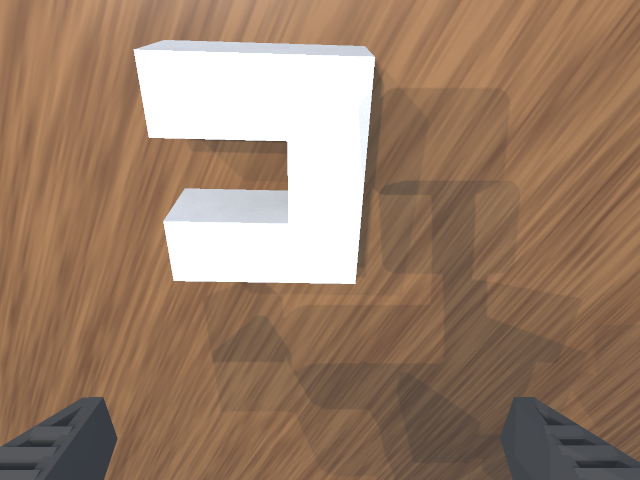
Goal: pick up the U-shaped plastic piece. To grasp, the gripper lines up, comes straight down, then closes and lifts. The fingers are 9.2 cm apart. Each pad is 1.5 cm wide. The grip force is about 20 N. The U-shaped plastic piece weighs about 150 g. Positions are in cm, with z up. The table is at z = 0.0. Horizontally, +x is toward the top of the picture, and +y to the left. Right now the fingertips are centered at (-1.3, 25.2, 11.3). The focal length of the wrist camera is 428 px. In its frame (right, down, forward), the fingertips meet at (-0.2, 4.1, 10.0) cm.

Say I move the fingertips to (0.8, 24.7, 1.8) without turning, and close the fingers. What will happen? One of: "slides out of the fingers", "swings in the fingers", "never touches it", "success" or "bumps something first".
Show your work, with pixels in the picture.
Open fingertips: (207, 180) and (436, 182)
Their height above the table: 1.8 cm
Way in: clear.
The fingers overlap it by 1.4 cm from their tips.
Width at the pads: 2.7 cm
Once gripped, the pads press on it head-on.
Weight: about 150 g
Center of mass: (275, 168), 2.0 cm horizontally from the middle of where it's gripped
The pads can hold that.
Answer: success
